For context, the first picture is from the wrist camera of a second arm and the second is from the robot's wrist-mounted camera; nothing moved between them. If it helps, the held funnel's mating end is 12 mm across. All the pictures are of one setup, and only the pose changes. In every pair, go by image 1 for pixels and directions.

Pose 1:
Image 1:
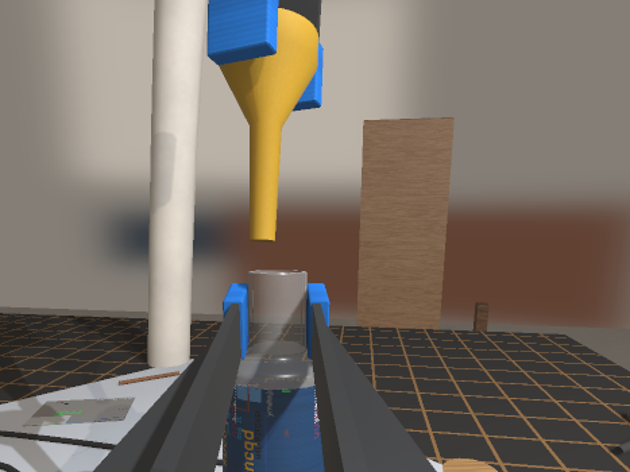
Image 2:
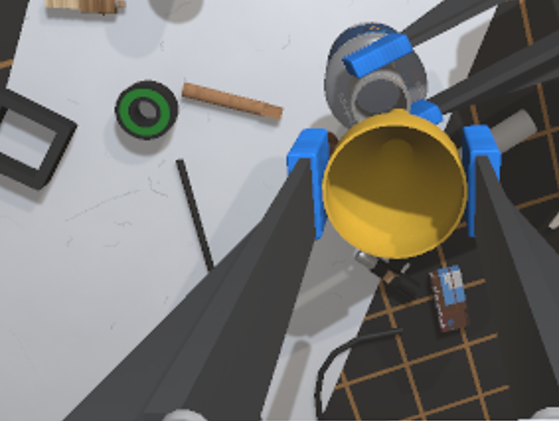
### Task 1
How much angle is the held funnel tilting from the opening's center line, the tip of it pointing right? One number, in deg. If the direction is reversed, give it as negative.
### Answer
-2

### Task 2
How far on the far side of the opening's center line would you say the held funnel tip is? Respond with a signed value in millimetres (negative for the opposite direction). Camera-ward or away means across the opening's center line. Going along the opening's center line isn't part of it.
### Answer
-3.5

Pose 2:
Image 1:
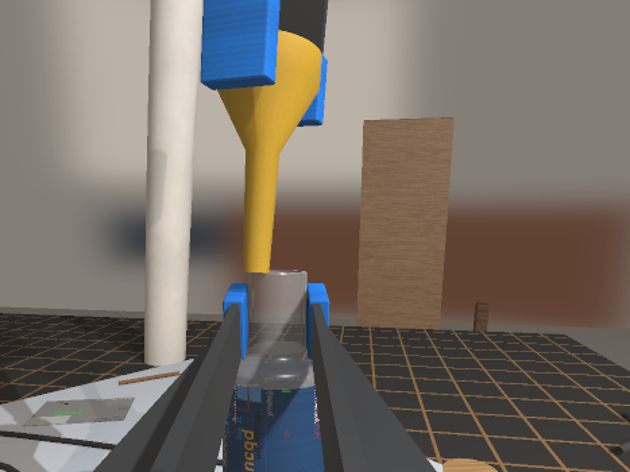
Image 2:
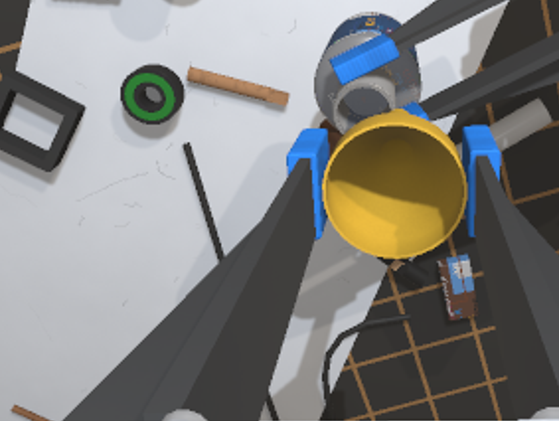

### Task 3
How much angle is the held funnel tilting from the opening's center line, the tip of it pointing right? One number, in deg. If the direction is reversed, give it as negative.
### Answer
-4

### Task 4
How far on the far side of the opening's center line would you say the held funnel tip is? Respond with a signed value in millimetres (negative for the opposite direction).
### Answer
-9.8

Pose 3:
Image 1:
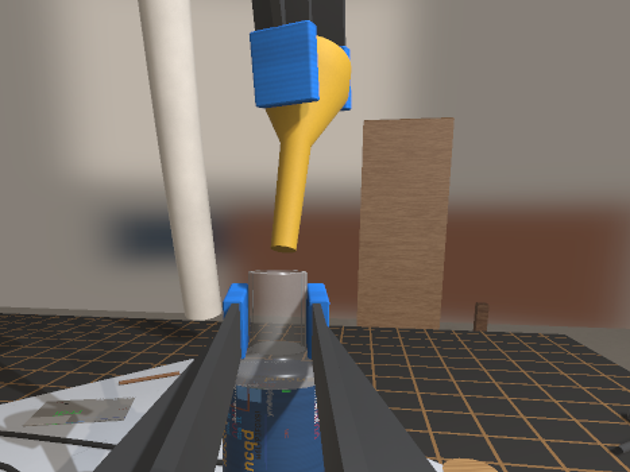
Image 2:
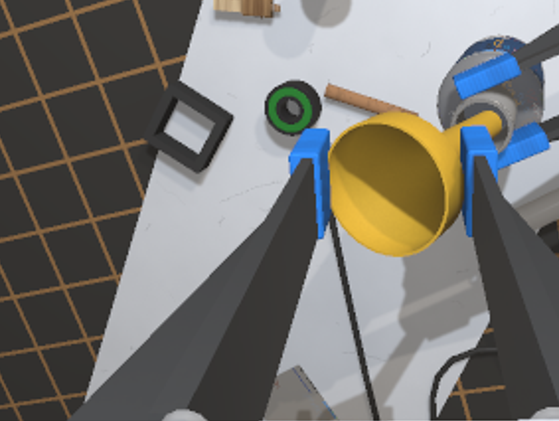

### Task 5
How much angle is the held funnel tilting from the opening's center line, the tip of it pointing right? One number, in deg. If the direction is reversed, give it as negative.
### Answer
-7

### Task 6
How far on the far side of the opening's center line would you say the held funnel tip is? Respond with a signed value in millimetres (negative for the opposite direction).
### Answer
-4.6

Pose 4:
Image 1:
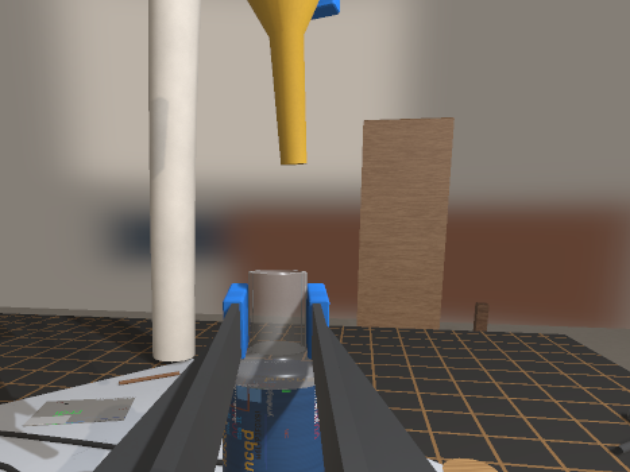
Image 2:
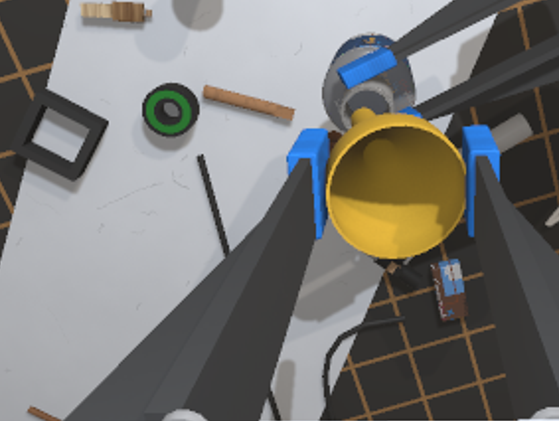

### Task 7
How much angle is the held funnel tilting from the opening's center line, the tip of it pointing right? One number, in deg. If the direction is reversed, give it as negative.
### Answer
+4

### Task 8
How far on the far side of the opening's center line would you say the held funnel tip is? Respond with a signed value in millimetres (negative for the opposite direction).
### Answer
-2.5

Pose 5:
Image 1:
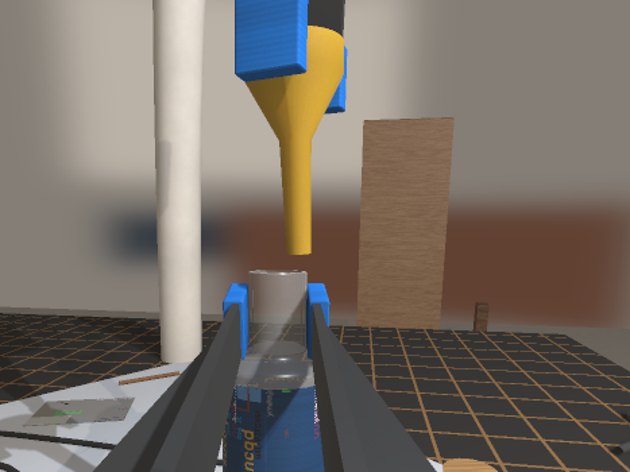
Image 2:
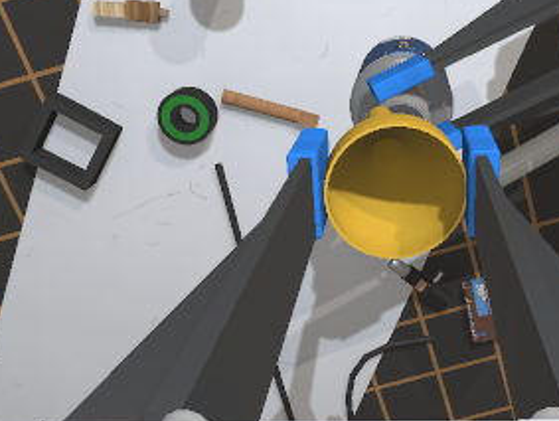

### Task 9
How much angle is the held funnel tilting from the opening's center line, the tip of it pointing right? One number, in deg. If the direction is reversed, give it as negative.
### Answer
+2

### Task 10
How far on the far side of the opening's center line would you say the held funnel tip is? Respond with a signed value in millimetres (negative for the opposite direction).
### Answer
+4.3

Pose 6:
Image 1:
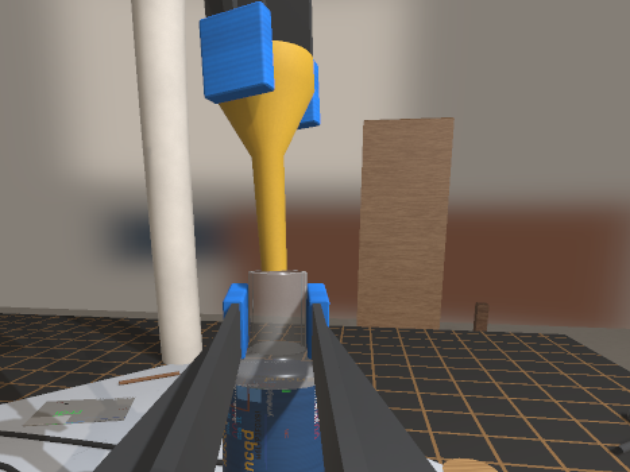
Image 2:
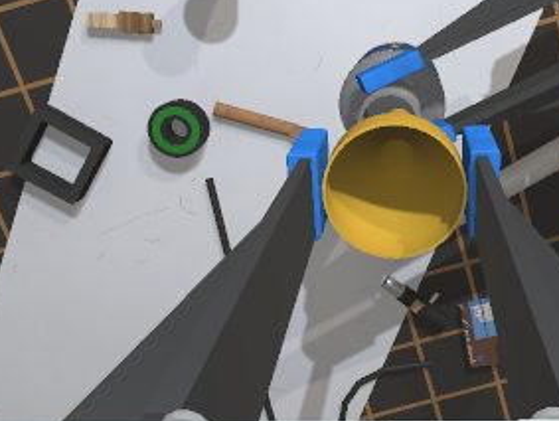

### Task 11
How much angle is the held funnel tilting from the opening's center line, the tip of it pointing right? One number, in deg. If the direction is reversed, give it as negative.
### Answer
+3

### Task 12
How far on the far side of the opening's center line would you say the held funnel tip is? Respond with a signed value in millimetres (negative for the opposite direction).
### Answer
-3.2
